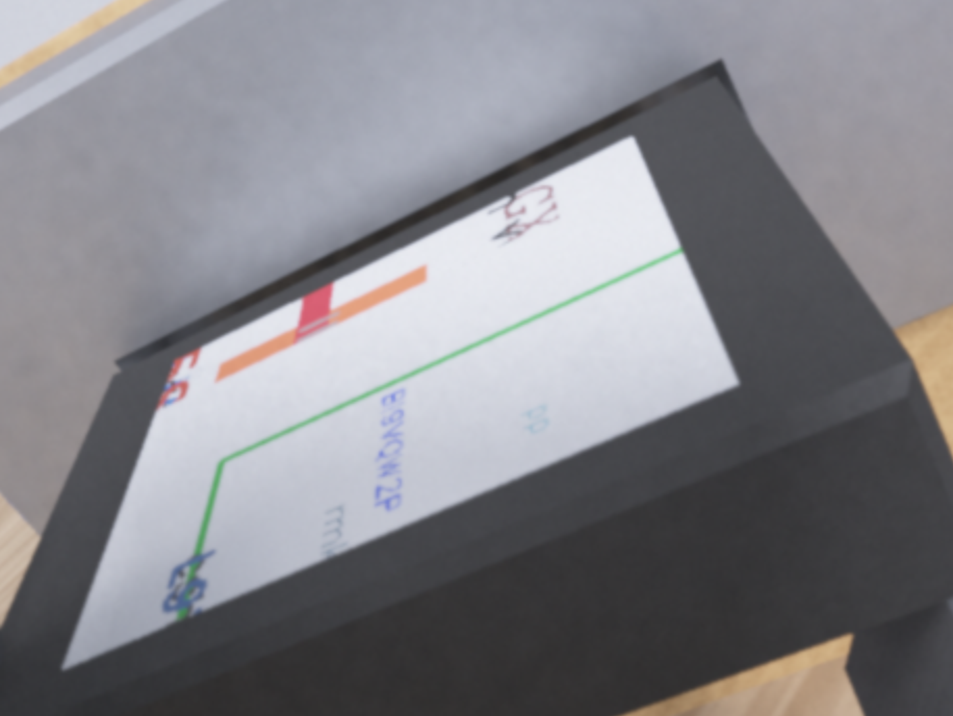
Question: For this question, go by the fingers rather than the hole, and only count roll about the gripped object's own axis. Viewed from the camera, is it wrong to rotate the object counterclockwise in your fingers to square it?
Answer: Yes

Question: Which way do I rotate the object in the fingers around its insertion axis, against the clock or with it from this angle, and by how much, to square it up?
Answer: With the clock, 29°

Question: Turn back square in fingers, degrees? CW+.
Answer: +29°
